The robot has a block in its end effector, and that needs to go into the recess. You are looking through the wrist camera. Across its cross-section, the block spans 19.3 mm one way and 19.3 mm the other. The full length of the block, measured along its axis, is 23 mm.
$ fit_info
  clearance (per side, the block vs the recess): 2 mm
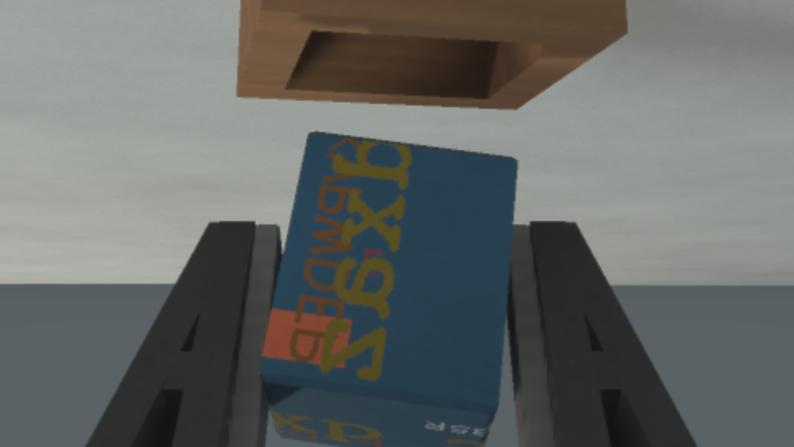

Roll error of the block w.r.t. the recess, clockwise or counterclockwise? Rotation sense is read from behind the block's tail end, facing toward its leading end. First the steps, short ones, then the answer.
Across its leading end, its midline runs from [319, 175] to [501, 199]
Matched to the recess, that would run from [321, 166] to [497, 206]
So it's rolled about 12° counterclockwise
Answer: counterclockwise

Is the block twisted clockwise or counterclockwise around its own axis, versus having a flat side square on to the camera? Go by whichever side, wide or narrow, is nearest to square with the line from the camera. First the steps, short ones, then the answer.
Across its leading end, its midline runs from [319, 175] to [501, 199]
Square to the camera, that would run from [319, 173] to [501, 200]
So it's rolled about 2° counterclockwise
Answer: counterclockwise

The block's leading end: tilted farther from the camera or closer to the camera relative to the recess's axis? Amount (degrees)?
farther, 18°

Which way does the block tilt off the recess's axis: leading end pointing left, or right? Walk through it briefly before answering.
Leading end at [410, 187]
20 mm back along its center line: [381, 392]
If it were straight, that would be at [410, 402]
The difference has a component of 28.9 px left
At about 11.05 px/mm, that's 28.9 / 11.05 = 2.6 mm
Its tail end leans asin(2.6 / 20) = 7° that way, so its leading end points right
Answer: right

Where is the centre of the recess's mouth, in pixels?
[410, 68]

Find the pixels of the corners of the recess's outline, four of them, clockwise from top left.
[311, 30], [557, 44], [487, 99], [284, 89]

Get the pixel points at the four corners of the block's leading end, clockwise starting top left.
[316, 131], [511, 156], [492, 236], [323, 213]

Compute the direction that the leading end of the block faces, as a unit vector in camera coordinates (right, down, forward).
[0.13, -0.81, 0.56]

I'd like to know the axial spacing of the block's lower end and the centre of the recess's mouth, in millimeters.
12.0 mm

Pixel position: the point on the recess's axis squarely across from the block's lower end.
[410, 187]

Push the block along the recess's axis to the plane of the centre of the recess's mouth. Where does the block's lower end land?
[409, 68]
